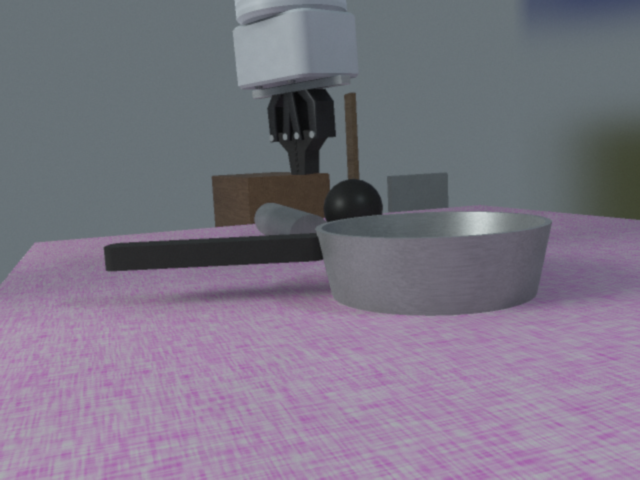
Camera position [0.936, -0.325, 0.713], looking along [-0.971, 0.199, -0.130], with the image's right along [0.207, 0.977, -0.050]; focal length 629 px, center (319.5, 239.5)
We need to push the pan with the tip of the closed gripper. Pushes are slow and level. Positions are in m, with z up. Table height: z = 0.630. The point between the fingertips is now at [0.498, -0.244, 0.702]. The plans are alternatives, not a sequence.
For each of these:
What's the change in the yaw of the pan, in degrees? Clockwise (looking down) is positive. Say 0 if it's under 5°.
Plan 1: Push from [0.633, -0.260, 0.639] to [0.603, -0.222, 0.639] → 0
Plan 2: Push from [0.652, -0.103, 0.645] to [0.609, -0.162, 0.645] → 0
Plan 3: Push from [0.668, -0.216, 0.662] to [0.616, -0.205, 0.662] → 0
